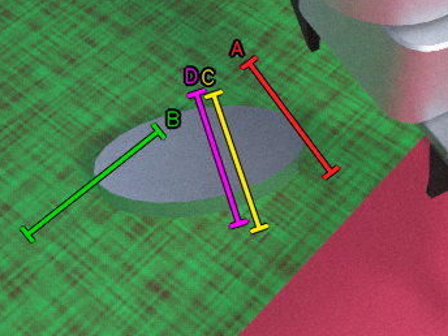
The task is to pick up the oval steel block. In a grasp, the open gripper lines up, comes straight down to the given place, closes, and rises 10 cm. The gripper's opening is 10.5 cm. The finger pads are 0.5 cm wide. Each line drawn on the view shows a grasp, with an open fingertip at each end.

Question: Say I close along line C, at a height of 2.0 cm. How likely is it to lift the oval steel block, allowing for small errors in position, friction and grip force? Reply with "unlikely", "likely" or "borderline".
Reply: unlikely
